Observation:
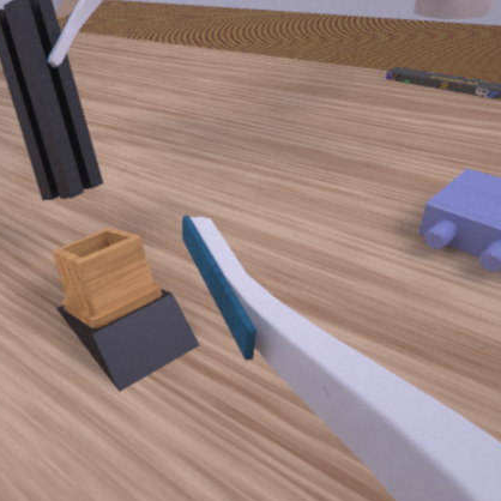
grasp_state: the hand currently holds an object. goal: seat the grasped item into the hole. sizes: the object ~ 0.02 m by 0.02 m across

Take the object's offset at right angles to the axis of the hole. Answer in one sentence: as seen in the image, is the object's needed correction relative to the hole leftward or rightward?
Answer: Its needed correction is rightward.

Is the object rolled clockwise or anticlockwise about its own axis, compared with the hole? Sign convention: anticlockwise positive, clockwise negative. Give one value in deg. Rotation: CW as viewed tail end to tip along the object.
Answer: 19

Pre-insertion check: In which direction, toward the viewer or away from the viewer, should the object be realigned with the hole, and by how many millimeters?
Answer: Toward the viewer, 32.8 mm

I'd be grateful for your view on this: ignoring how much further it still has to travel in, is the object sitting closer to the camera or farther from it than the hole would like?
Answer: farther
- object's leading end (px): (73, 192)
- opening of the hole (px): (95, 243)
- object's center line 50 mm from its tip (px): (40, 81)
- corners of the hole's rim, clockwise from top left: (61, 249), (105, 230), (130, 237), (82, 257)
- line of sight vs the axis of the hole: 74 degrees
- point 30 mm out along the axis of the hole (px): (73, 168)
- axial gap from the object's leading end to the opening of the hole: 16.0 mm
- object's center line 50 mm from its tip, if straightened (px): (40, 81)
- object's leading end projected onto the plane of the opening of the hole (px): (82, 225)
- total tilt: 0 degrees
